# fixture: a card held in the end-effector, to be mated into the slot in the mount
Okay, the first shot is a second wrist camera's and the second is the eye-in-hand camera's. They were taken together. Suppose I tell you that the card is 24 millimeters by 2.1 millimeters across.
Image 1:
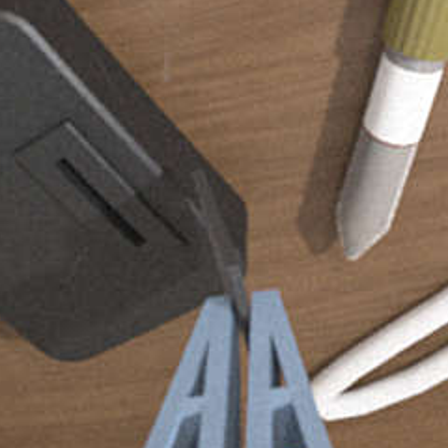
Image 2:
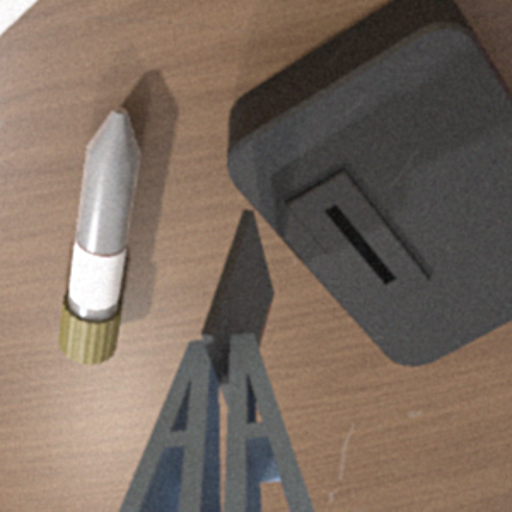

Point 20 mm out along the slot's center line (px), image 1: [85, 274]

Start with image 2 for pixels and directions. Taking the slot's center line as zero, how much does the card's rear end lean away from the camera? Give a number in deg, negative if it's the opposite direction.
+5.9

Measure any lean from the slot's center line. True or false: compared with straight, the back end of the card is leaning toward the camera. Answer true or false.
false
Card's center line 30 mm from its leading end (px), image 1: [246, 317]
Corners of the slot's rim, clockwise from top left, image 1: [52, 163], [64, 156], [148, 242], [136, 248]
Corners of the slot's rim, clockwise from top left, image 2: [323, 211], [336, 203], [397, 278], [385, 285]

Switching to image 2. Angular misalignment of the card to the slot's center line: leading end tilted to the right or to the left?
Right

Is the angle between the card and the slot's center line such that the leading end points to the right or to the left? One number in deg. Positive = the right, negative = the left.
+14.2
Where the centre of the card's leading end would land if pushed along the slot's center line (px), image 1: [211, 212]
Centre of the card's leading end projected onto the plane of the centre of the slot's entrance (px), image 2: [259, 242]

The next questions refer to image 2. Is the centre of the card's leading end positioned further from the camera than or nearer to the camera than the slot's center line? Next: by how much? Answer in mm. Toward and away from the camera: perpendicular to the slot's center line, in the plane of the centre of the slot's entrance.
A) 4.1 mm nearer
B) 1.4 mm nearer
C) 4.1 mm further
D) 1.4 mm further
A
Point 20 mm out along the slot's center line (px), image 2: [374, 310]
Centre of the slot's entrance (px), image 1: [101, 204]
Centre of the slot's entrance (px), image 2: [361, 246]
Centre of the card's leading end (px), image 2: [259, 252]

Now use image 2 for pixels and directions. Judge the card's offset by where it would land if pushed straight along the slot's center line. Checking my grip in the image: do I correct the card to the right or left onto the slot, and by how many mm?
Right, 20.8 mm

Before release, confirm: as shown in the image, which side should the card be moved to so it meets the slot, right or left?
Right

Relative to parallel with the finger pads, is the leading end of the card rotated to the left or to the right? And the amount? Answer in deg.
Right, 14.5°
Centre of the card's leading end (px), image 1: [211, 222]

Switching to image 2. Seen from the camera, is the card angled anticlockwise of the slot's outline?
No
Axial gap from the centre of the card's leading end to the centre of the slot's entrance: 3.3 mm

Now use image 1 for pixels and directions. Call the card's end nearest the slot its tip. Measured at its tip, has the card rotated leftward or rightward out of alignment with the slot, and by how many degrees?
Leftward, 11.8°
